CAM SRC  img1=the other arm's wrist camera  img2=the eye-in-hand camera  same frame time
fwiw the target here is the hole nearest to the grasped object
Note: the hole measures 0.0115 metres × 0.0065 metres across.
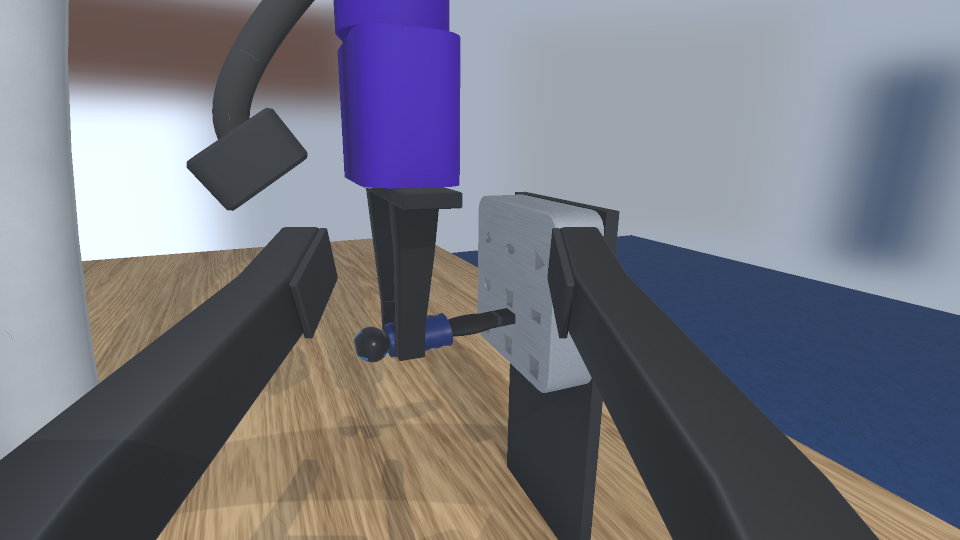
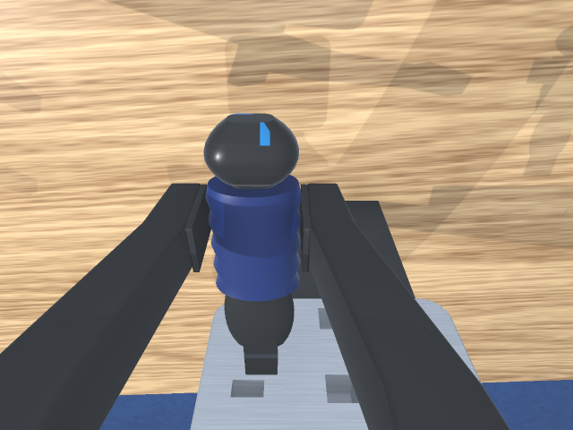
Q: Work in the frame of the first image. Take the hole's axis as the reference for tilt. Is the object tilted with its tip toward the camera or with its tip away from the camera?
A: It's tilted 2° with its tip toward the camera.
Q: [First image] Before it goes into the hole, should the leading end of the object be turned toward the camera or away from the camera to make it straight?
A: away
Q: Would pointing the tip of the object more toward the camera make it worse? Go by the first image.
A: Yes
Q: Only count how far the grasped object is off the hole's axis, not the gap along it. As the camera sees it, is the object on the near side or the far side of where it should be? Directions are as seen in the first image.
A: the far side
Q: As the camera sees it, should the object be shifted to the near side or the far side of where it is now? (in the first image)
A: the near side
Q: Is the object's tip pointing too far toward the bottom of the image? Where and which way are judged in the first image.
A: No
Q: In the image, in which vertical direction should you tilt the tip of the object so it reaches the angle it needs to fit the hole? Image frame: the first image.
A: Down
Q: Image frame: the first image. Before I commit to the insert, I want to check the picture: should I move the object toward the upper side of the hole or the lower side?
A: Move it toward the lower side in the picture.
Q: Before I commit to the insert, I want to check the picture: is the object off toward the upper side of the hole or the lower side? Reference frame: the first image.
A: It's off toward the upper side in the picture.
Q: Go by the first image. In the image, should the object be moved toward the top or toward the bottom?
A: Bottom
